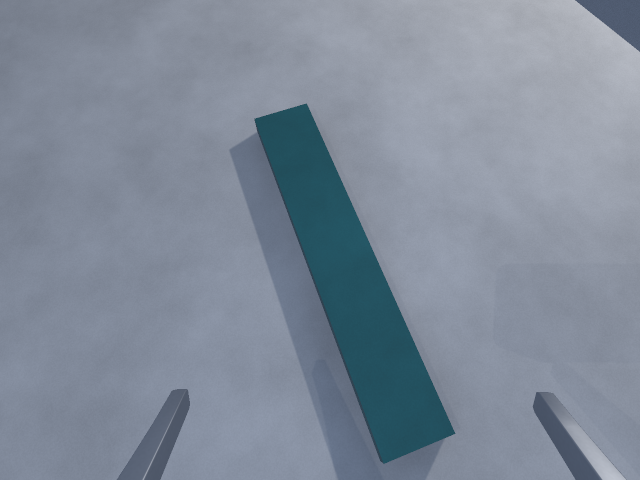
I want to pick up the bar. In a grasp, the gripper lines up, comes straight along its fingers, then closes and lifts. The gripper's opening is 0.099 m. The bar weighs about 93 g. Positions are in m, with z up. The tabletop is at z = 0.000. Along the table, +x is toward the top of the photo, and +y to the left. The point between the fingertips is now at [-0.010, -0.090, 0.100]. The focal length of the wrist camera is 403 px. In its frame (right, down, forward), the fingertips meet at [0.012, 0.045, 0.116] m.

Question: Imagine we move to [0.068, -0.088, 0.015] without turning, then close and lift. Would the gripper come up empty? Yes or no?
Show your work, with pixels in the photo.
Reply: Open fingertips: [250, 252] and [428, 252]
Their height above the table: 0.015 m
Way in: clear.
The fingers overlap it by 0.001 m from their tips.
They meet a corner or a slope.
That's too steep for friction to hold.
Answer: Yes
